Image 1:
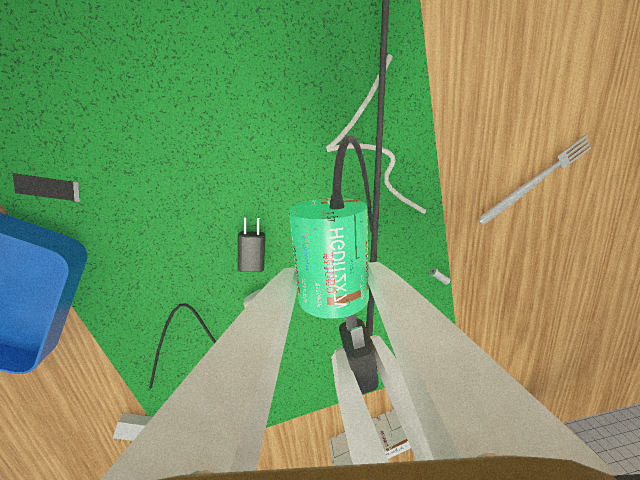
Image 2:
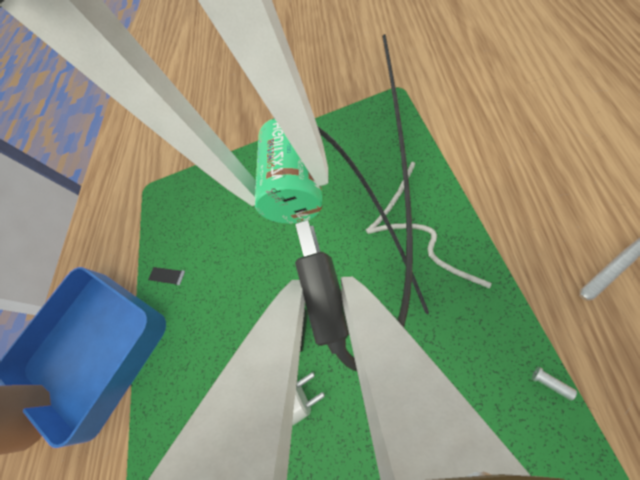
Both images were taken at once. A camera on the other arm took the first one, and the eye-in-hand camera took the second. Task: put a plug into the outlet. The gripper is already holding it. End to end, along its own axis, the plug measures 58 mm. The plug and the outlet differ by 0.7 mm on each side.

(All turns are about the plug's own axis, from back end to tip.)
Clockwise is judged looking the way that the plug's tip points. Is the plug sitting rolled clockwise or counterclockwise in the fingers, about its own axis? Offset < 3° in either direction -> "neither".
counterclockwise
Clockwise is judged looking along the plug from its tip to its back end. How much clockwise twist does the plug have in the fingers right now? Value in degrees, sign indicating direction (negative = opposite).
10
